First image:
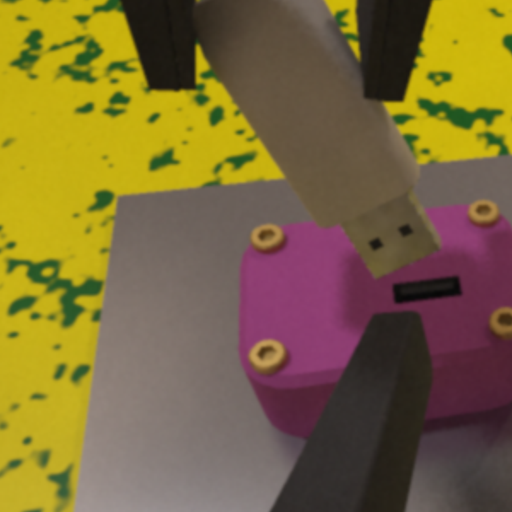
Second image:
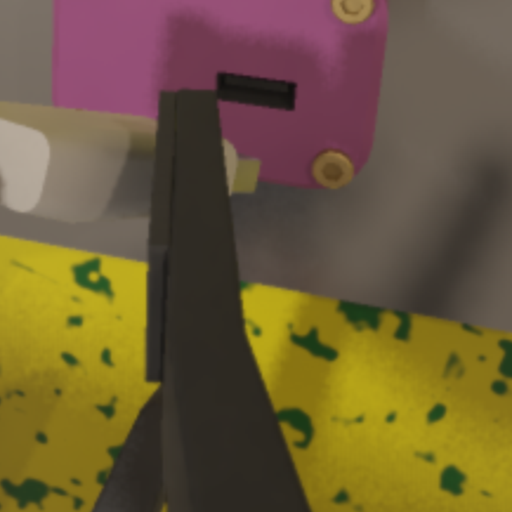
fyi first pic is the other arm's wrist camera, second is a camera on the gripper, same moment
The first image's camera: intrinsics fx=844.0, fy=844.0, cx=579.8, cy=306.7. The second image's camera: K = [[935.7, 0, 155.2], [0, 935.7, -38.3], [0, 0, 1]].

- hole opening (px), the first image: (427, 289)
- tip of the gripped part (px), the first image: (408, 259)
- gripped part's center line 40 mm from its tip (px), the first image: (268, 33)
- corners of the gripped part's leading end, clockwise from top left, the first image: (377, 268), (441, 238), (441, 250), (375, 280)
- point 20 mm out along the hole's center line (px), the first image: (417, 214)
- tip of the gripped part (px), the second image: (220, 164)
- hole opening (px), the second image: (255, 91)
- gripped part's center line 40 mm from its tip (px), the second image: (36, 159)
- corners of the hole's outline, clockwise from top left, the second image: (216, 71), (297, 82), (294, 111), (214, 99)
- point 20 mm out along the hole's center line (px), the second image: (234, 151)
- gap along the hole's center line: 15.1 mm
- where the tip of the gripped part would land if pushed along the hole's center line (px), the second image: (237, 119)
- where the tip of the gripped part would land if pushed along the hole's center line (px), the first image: (417, 313)
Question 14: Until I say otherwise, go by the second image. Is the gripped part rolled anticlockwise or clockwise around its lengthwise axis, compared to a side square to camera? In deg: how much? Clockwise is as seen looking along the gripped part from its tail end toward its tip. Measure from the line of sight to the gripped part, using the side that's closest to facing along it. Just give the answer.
clockwise, 13°
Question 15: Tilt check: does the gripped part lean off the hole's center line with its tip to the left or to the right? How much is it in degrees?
right, 27°
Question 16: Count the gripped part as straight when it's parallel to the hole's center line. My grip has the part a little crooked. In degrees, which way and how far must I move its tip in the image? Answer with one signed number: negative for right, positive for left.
27°
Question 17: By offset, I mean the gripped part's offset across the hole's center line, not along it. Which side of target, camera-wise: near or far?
Far.
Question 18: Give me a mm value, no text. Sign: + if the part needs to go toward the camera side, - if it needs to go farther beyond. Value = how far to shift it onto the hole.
5.4
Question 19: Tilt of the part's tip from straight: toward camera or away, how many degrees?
Away, 19°
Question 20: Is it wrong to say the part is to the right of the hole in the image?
Yes
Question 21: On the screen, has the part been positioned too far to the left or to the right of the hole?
It has been positioned too far to the left.
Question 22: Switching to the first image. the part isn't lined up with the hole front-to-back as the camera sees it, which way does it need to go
back, away from the camera
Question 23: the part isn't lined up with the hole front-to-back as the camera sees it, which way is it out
forward, toward the camera
